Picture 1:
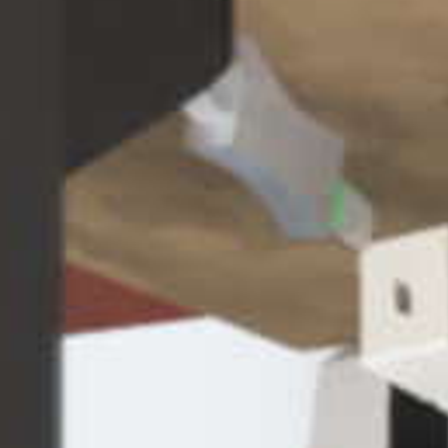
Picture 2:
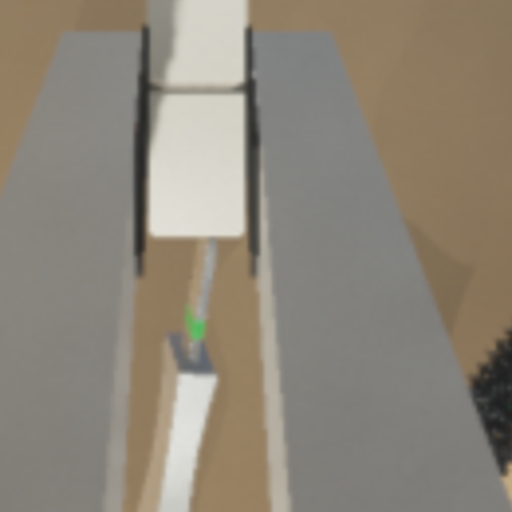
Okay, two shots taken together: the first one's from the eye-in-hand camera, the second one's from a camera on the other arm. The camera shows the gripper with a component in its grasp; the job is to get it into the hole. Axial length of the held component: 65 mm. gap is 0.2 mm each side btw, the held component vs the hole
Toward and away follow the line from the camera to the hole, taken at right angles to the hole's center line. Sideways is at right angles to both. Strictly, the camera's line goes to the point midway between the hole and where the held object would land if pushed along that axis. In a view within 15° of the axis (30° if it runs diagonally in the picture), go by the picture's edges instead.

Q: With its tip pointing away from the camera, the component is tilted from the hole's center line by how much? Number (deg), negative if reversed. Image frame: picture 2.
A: +1.4
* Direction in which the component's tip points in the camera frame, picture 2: [0.15, -0.97, -0.20]
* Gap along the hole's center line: 3.9 mm
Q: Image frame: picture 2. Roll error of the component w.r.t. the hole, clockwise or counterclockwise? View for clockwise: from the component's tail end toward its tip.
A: Clockwise
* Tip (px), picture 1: (366, 235)
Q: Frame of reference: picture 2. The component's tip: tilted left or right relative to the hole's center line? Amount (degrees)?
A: 8.8° right
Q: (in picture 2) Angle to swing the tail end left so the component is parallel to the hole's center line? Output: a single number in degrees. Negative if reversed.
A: -8.8
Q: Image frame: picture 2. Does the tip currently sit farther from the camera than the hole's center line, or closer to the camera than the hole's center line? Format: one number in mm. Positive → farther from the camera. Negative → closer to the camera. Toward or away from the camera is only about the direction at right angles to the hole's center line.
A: +4.3
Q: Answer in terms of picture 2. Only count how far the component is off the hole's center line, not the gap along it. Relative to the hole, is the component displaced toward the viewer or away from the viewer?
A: Away from the viewer
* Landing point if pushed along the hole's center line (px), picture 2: (210, 193)
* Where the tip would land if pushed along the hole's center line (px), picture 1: (388, 249)
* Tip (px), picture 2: (210, 234)
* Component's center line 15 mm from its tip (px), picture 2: (185, 383)
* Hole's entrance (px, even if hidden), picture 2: (196, 212)
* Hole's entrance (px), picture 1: (402, 292)
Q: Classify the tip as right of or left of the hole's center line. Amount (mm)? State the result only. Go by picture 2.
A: 1.2 mm right
